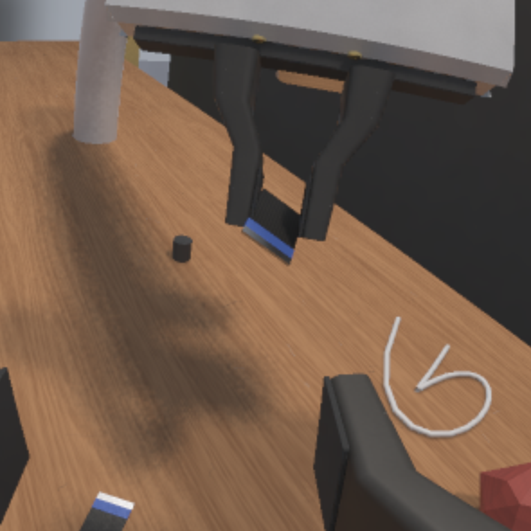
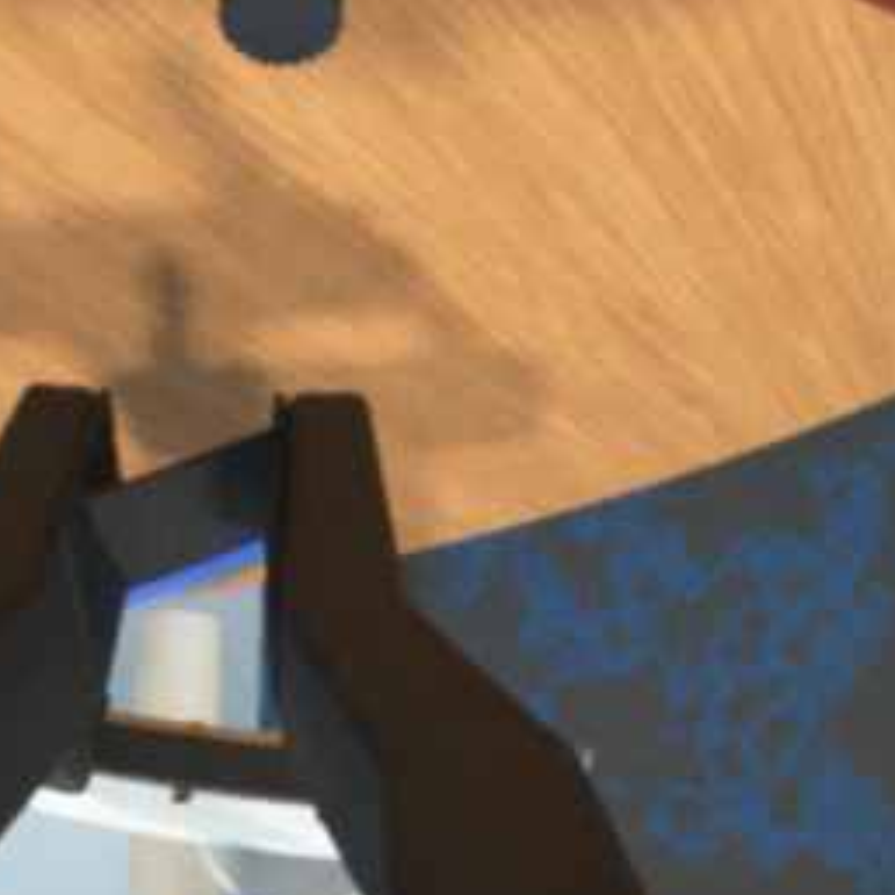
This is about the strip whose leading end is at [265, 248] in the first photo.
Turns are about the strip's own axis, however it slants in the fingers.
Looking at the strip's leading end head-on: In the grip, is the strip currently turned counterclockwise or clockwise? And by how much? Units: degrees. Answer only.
clockwise, 27°

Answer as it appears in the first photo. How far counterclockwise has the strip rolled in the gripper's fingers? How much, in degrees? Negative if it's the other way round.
-27

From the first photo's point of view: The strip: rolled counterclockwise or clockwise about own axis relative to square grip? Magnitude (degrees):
clockwise, 27°

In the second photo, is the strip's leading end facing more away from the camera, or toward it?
away
